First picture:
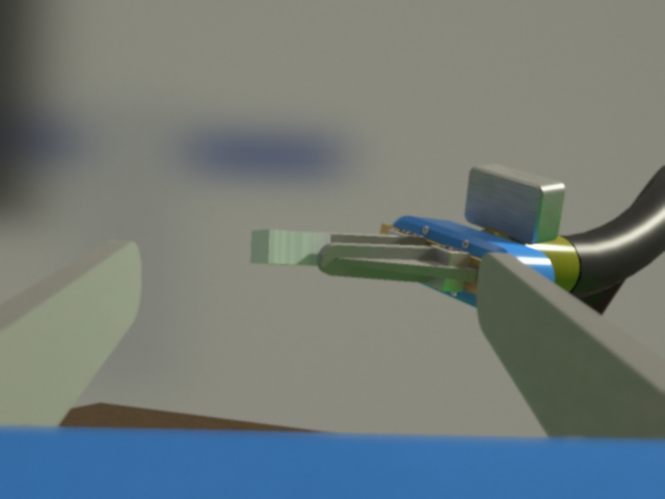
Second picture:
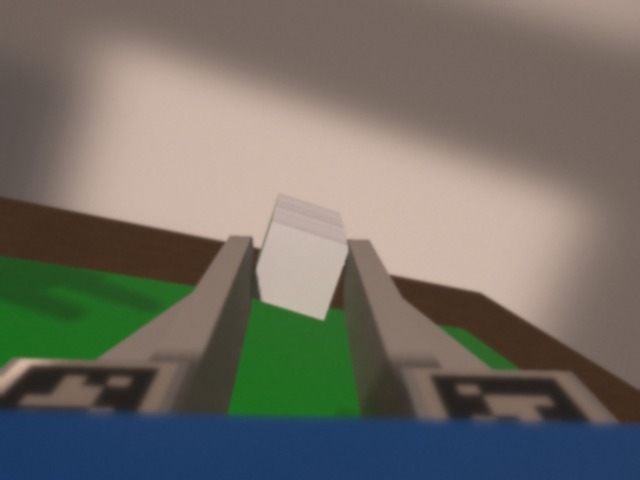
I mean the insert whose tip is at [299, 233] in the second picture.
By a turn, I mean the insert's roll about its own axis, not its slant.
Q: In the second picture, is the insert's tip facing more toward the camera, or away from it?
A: away

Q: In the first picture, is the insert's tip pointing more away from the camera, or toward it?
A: toward

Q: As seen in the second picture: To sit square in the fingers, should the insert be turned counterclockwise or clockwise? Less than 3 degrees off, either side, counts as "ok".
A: counterclockwise

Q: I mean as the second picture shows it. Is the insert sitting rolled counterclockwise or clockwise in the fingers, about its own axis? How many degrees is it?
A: clockwise, 16 degrees
